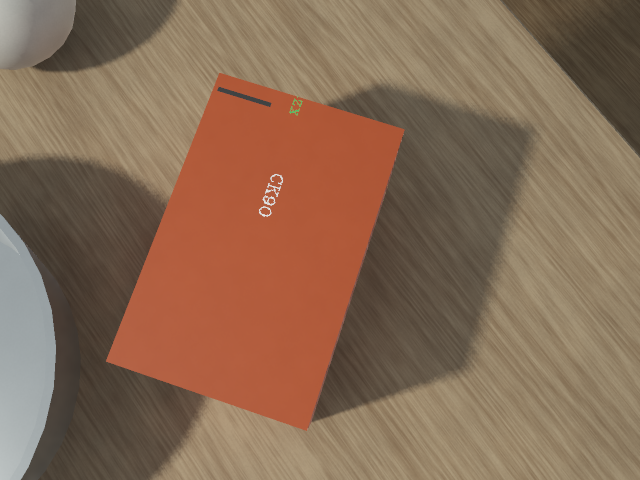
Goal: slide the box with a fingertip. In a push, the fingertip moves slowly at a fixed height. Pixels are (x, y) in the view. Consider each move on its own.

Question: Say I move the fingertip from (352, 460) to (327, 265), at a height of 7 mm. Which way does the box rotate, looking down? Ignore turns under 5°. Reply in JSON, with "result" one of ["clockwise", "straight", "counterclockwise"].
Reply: {"result": "counterclockwise"}

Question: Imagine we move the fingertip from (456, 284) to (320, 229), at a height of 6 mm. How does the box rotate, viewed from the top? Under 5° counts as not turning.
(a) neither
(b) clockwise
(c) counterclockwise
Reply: c

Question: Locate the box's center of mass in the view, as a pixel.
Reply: (268, 259)

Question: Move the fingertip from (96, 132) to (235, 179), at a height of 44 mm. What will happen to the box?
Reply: It slides, and turns clockwise by about 15° (seen from above).

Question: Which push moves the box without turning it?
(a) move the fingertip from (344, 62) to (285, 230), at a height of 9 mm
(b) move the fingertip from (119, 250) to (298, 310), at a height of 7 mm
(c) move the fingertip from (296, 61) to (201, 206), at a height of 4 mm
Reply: (a)

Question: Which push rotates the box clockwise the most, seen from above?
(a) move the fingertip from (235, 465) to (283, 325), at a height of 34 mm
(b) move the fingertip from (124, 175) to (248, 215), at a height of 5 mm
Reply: (b)
